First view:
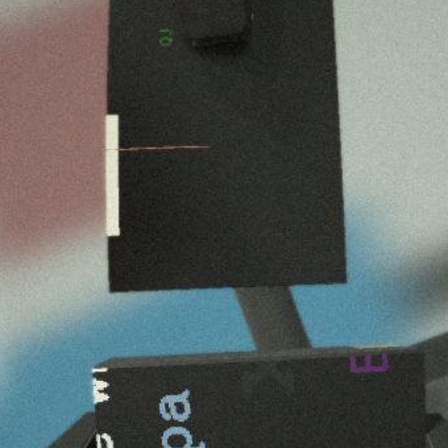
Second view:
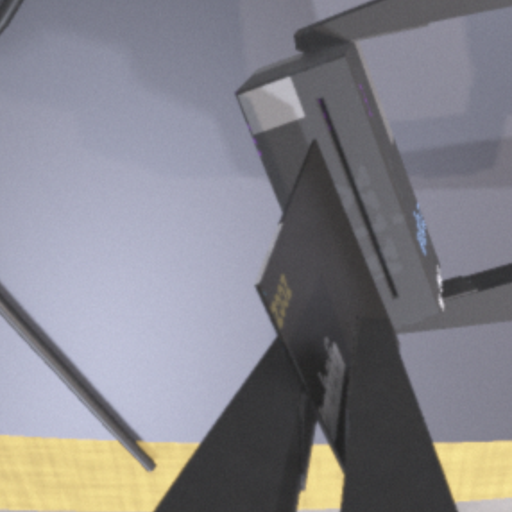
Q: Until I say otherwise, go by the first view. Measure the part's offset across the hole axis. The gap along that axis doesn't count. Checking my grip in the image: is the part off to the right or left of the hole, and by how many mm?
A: Left, 5.9 mm
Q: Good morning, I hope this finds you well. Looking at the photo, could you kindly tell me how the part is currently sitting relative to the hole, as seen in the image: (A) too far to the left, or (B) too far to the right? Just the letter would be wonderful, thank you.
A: A
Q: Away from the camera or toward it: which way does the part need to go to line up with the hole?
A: toward
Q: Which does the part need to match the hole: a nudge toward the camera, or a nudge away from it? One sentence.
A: It needs a nudge toward the camera.
